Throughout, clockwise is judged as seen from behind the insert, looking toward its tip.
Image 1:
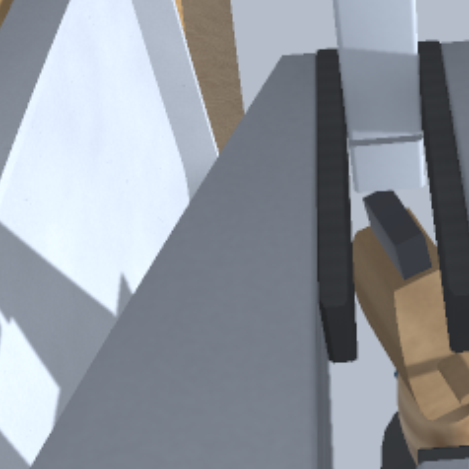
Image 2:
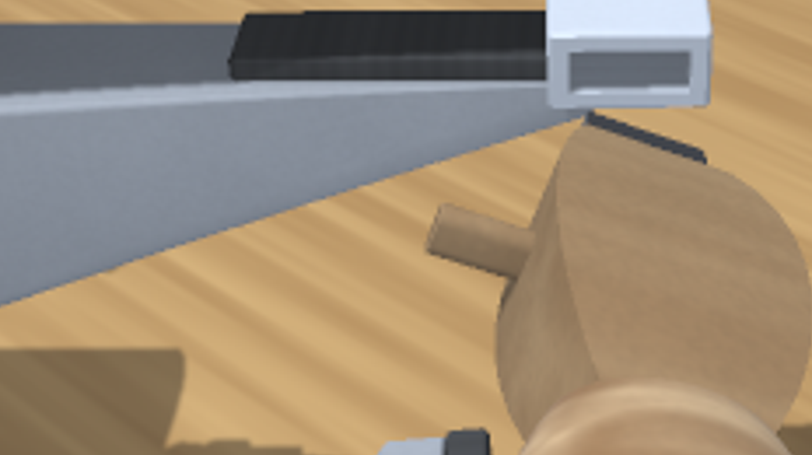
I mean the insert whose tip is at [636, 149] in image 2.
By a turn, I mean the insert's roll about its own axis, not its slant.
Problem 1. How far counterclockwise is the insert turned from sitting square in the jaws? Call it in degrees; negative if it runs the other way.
-27
